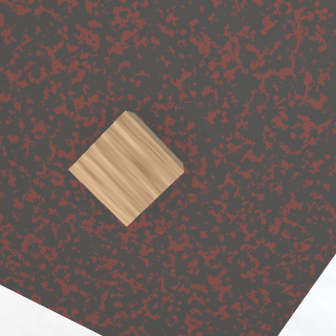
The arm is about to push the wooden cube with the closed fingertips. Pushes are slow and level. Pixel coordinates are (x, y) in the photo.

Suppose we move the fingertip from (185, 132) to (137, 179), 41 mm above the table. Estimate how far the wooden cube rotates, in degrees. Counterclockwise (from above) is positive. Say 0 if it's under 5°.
-26
